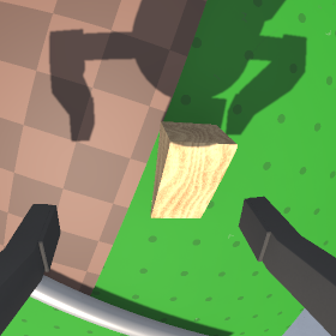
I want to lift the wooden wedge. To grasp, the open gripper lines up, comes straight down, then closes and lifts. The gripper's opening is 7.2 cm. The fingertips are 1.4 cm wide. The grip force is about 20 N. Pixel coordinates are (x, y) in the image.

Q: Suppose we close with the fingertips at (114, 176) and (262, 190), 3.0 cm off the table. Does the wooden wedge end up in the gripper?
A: No
